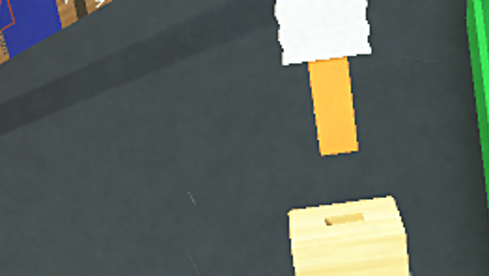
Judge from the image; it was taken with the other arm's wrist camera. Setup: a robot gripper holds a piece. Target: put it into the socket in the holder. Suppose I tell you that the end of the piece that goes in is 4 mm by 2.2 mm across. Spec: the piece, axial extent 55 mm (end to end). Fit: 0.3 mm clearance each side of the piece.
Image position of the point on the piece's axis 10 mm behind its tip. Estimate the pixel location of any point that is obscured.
[326, 54]

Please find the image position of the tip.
[338, 150]

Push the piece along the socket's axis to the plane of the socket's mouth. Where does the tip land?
[349, 231]

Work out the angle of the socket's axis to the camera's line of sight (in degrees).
68.8

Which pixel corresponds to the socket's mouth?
[344, 219]

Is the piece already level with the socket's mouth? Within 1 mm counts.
No

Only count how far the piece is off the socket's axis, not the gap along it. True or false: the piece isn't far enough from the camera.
True

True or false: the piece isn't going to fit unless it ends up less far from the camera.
False
